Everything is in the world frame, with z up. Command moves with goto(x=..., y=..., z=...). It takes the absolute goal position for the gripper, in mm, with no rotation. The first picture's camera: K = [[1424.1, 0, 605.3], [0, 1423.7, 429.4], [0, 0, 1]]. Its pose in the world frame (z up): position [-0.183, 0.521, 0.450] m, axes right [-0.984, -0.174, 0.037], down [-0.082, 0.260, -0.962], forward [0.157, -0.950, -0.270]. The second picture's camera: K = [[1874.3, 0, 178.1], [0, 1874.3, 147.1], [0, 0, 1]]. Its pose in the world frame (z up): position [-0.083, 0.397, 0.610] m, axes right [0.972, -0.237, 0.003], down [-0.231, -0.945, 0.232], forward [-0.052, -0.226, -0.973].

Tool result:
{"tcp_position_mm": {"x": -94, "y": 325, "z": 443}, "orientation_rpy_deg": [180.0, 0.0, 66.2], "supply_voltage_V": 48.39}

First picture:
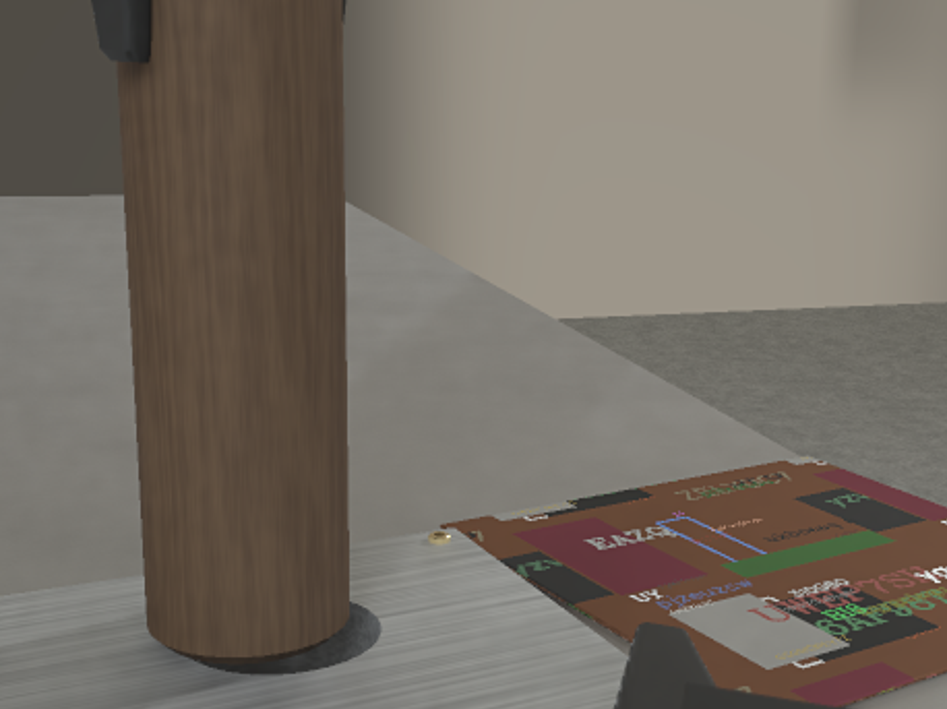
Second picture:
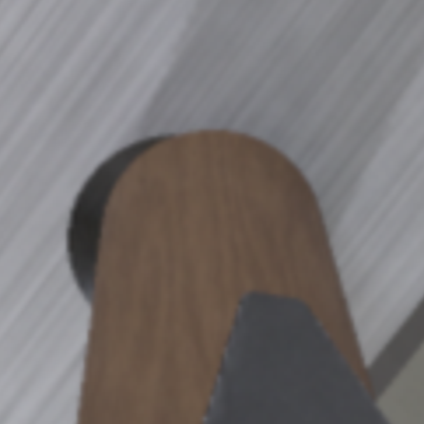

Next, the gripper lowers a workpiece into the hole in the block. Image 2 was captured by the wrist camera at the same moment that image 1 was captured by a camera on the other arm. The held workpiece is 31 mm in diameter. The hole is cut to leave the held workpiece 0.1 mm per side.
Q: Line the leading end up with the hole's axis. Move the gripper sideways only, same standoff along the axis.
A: goto(x=-99, y=325, z=443)
